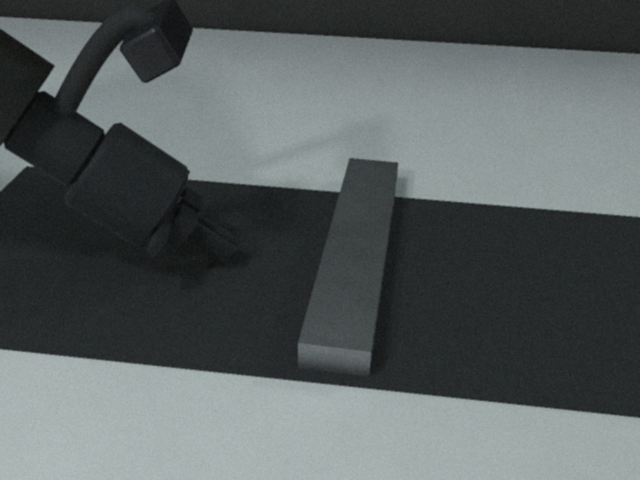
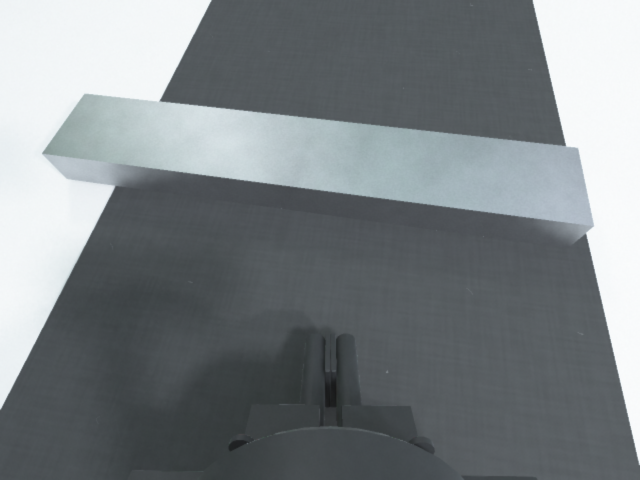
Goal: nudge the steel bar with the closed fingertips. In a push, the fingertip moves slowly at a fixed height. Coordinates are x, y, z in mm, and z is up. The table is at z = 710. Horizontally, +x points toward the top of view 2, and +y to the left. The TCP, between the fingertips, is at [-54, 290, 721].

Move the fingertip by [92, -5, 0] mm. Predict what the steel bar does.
It slides, and turns counterclockwise by about 15° (seen from above).

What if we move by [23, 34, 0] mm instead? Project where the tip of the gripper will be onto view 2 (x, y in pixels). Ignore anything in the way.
[240, 289]

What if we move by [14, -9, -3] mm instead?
[354, 314]

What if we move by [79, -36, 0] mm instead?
[409, 167]

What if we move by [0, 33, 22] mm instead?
[218, 334]

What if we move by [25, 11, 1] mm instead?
[299, 280]

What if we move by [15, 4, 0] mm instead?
[318, 307]

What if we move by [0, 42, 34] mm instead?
[171, 322]
